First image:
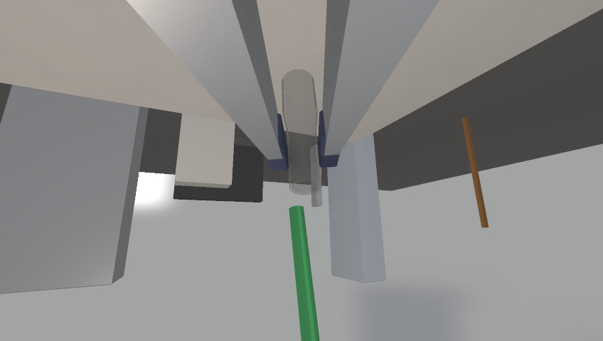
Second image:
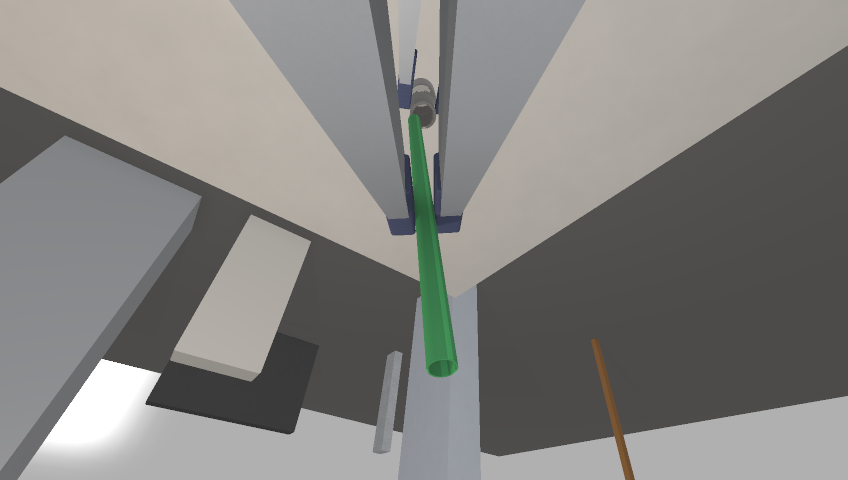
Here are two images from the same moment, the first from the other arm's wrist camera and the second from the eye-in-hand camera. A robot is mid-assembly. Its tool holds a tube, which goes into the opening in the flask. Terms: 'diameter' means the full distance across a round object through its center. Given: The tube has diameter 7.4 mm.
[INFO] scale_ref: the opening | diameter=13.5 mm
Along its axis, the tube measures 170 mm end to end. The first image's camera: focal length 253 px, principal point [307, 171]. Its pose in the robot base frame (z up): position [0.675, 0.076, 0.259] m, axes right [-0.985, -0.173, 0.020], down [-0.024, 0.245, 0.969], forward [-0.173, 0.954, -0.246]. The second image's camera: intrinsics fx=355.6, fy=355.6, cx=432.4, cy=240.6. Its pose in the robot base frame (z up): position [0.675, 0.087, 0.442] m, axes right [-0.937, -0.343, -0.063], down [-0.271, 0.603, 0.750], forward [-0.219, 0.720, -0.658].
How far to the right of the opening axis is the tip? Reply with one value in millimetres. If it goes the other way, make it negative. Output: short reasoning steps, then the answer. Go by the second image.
Tip at [414, 120], opening at [423, 115]
Gap along the axis ≈ 10.6 mm
Pushed straight in, it lands at [414, 116]
Its miss has a component of 8.9 px left
Scale that way ≈ 1.58 px/mm
Offset = 8.9 / 1.58 = 5.6 mm
=> -5.6
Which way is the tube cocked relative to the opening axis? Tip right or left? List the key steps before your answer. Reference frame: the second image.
Tip at [414, 120]
50 mm back along its center line: [417, 153]
If it were straight, that would be at [414, 145]
The difference has a component of 3.7 px right
At about 2.03 px/mm, that's 3.7 / 2.03 = 1.8 mm
Its tail end leans asin(1.8 / 50) = 2° that way, so its tip points left
=> Left
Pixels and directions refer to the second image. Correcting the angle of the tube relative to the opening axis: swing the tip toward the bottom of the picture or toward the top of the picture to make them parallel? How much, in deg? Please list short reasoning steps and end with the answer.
Tip at [414, 120]
50 mm back along its center line: [417, 153]
If it were straight, that would be at [414, 145]
The difference has a component of 8.7 px toward the bottom of the picture
At about 2.0 px/mm, that's 8.7 / 2.0 = 4.4 mm
Its tail end leans asin(4.4 / 50) = 5° that way, so its tip points toward the top of the picture
=> 5 deg down
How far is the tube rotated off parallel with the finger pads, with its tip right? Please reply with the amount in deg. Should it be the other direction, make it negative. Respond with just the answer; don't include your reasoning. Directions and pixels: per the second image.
-2
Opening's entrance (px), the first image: [305, 187]
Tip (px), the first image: [296, 208]
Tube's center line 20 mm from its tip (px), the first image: [300, 249]
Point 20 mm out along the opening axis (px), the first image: [308, 224]
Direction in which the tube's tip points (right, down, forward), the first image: [-0.12, -0.88, 0.45]
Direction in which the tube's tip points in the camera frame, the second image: [-0.08, -0.60, 0.79]
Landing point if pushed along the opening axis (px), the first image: [295, 189]
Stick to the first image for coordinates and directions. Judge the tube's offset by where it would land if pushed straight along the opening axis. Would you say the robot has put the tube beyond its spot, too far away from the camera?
Yes
